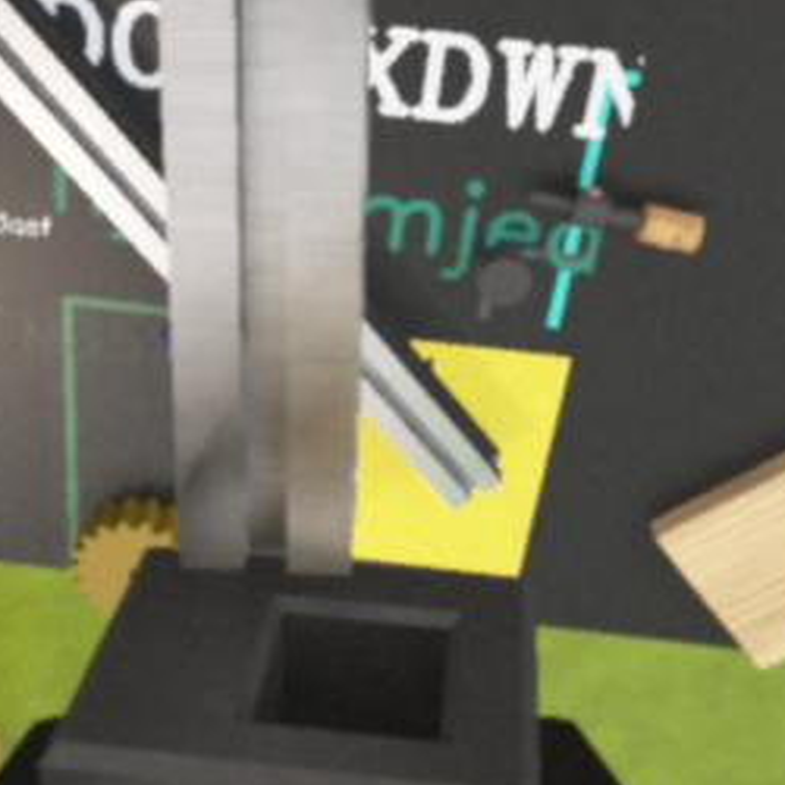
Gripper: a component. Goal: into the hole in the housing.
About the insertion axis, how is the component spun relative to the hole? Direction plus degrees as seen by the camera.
CCW 4.4°

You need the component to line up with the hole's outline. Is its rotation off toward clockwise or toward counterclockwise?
It's off toward counterclockwise.

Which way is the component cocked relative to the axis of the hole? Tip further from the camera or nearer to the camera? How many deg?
nearer, 4.1 degrees

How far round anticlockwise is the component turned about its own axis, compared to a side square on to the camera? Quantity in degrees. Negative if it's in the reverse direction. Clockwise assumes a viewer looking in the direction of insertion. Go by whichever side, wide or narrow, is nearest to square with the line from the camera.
-5.9

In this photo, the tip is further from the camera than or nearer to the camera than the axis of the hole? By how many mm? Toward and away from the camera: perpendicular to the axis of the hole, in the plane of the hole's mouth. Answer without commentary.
further, 15.4 mm

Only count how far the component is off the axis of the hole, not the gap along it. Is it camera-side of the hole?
No.

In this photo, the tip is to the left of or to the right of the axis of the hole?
left

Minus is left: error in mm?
-9.9 mm

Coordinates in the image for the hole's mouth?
[355, 663]

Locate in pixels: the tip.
[273, 530]

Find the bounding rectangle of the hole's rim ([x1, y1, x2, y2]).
[249, 602, 450, 733]

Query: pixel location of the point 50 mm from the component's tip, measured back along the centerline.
[272, 118]

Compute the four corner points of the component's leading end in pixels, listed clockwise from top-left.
[205, 491], [357, 497], [351, 575], [180, 567]

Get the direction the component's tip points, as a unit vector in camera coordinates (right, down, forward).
[-0.01, 0.91, 0.41]

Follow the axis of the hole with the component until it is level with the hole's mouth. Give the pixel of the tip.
[274, 585]

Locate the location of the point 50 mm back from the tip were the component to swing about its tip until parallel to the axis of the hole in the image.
[270, 125]
